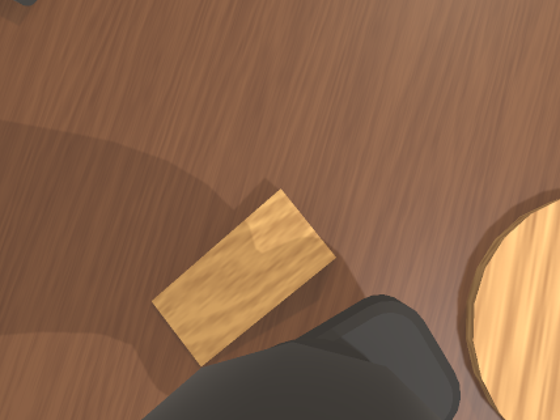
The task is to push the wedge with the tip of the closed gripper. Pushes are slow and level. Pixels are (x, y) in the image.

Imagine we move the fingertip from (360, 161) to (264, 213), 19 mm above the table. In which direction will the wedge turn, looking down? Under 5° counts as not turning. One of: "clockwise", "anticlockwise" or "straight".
anticlockwise

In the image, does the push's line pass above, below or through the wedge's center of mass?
Above it

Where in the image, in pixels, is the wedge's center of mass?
(259, 265)

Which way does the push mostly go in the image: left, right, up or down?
left
